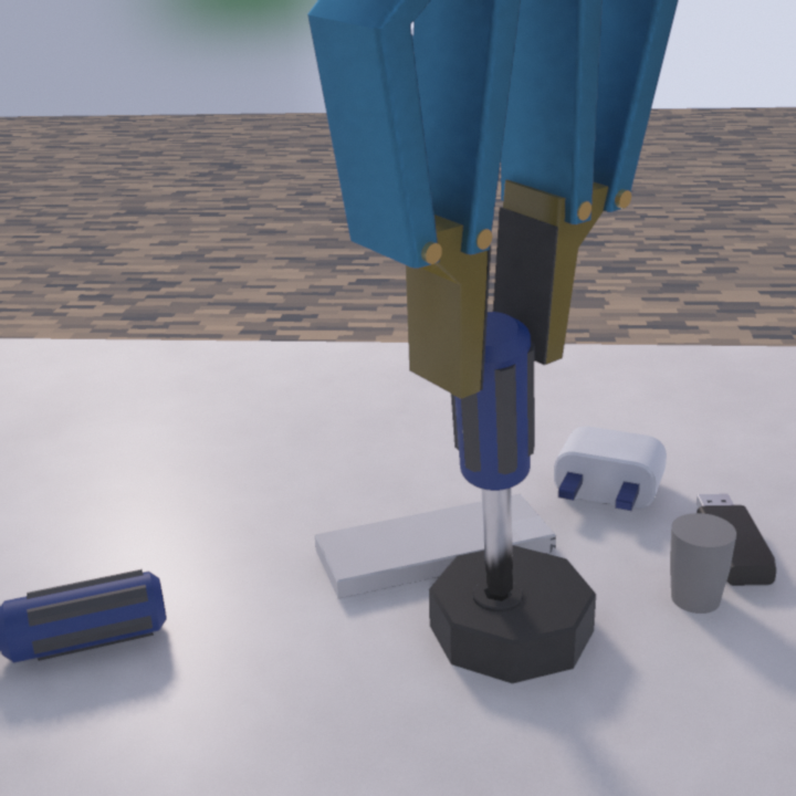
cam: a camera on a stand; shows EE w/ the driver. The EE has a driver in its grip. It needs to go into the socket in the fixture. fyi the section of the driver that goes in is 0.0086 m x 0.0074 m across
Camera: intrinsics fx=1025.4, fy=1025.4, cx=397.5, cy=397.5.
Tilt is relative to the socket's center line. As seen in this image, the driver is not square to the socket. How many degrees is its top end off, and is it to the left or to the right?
2 degrees, to the left
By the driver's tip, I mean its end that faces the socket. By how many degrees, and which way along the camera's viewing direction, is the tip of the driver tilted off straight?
16° away from the camera
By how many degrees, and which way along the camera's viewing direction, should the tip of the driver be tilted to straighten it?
16° toward the camera
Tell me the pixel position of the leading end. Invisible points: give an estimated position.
(499, 587)
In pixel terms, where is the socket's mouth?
(497, 592)
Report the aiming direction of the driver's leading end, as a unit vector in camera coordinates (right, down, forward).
[0.09, 0.75, 0.66]
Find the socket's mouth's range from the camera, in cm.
33.2 cm
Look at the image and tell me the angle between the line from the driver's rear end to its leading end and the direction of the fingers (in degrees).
15°
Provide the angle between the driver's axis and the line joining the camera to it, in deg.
38°
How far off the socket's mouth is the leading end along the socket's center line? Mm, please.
2.5 mm
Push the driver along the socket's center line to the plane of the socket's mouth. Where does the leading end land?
(499, 593)
